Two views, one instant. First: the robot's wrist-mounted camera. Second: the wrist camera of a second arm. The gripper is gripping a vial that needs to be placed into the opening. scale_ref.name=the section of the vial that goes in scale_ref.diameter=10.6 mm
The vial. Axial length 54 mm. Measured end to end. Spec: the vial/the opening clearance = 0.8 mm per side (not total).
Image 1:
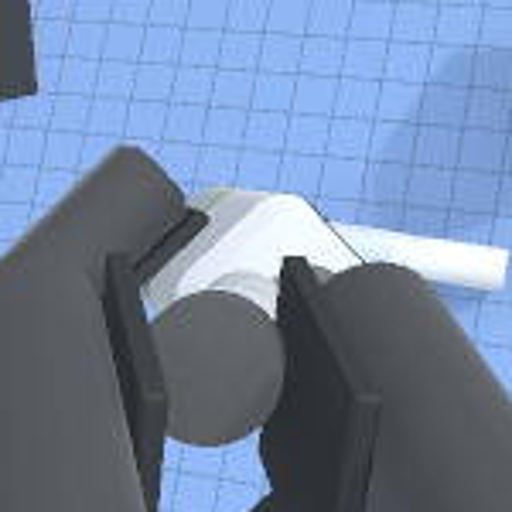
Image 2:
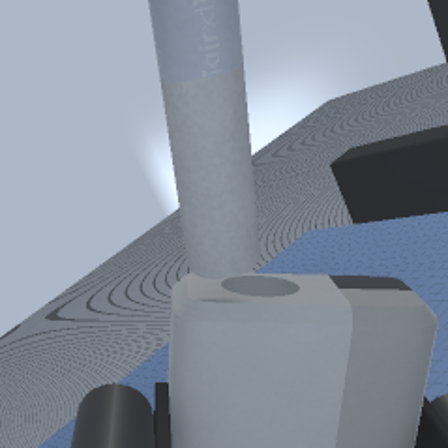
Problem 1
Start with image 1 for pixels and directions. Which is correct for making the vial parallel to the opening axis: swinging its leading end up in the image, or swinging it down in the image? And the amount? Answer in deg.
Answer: 1° up
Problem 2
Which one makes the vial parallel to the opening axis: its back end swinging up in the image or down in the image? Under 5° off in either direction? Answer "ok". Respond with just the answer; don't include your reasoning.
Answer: ok
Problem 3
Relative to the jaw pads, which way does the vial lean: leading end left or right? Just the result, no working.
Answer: right
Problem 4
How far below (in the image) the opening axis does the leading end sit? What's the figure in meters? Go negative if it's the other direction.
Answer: -0.0004
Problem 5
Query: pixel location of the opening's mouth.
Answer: x=305, y=313
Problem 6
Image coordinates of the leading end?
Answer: x=243, y=314
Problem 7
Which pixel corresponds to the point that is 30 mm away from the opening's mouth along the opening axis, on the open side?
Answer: x=376, y=344
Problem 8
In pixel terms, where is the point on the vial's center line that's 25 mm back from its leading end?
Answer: x=229, y=336
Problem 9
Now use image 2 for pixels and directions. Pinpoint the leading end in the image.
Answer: x=224, y=264
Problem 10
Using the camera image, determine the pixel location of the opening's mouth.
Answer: x=260, y=285
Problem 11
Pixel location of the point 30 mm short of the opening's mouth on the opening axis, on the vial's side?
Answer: x=278, y=72
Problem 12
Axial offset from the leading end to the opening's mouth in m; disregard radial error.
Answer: 0.0047 m
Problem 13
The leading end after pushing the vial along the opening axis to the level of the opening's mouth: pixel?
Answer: x=222, y=295
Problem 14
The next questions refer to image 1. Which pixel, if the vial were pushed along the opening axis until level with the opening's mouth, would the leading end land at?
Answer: x=235, y=310
